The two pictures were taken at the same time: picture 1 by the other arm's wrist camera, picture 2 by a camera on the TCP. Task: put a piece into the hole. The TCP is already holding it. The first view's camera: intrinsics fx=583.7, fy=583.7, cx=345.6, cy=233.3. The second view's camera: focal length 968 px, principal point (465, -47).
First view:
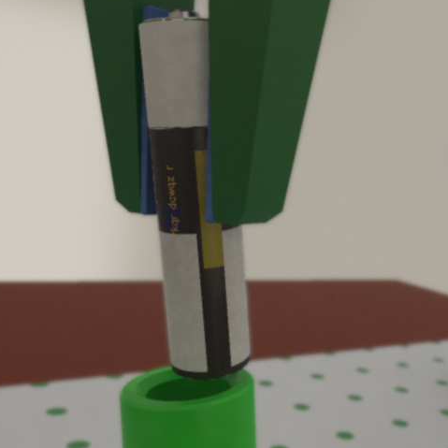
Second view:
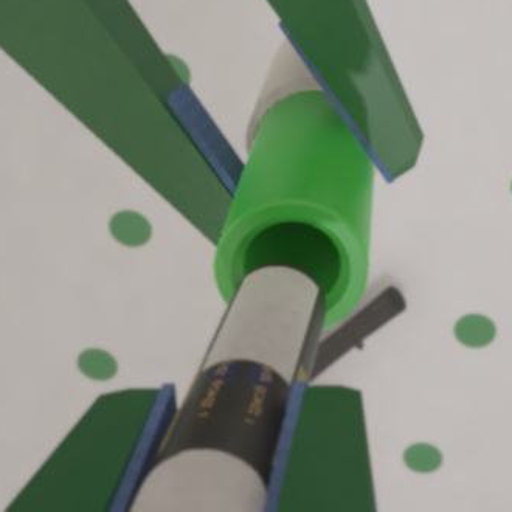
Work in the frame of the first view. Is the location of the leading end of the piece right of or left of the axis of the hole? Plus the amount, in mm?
3.1 mm right

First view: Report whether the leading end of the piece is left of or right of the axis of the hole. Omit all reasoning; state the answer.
Right

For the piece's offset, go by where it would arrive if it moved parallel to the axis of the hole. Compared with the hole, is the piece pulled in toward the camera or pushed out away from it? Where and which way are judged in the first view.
Pushed out

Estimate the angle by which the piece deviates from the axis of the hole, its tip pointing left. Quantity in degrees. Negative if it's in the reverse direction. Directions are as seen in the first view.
-2

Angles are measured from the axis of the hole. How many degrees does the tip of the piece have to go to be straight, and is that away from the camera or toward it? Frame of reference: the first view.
6°, toward the camera
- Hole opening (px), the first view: (188, 382)
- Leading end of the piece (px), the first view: (211, 364)
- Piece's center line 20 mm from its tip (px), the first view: (200, 219)
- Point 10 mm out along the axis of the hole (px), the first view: (185, 308)
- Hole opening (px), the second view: (291, 270)
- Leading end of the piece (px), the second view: (280, 305)
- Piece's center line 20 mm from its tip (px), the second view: (239, 417)
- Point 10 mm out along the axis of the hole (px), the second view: (280, 326)
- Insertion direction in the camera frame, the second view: [-0.06, -0.25, 0.97]
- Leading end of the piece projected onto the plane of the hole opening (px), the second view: (282, 295)
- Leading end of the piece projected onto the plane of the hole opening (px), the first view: (212, 376)

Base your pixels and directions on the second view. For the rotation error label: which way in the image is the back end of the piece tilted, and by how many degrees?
Left, 5°
